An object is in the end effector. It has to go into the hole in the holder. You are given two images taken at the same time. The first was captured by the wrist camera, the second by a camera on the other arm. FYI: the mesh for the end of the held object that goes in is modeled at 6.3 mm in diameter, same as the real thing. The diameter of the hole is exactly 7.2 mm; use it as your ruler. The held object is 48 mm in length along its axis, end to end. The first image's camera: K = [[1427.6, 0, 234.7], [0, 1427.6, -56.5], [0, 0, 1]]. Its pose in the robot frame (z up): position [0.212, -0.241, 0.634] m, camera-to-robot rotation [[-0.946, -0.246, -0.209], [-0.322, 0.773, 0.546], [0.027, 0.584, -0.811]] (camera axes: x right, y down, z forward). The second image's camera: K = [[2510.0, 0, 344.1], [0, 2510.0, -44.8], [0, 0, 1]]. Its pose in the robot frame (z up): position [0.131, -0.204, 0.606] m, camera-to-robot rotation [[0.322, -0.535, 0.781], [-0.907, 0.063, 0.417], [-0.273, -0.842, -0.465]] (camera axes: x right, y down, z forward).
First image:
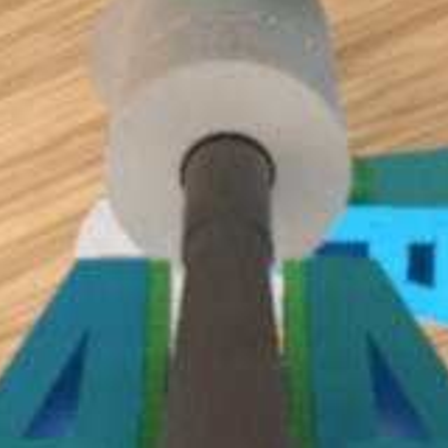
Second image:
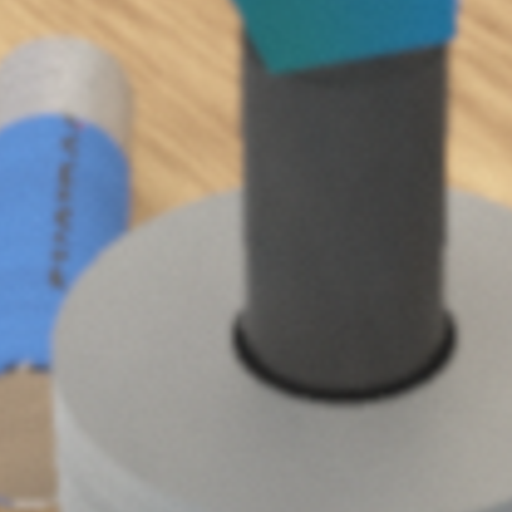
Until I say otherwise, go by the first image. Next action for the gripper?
It's lined up and straight, so guide it straight in.
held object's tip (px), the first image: (227, 175)
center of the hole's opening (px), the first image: (227, 174)
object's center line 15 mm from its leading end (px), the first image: (227, 291)
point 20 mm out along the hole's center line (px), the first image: (227, 337)
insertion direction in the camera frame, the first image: [0.00, -0.34, 0.94]
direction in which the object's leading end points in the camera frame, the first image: [0.00, -0.34, 0.94]
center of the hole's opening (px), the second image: (344, 334)
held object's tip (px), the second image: (344, 330)
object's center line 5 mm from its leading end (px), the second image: (344, 196)
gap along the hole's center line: 0 mm
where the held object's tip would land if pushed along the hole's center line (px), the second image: (344, 334)
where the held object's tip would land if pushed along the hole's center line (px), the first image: (227, 174)
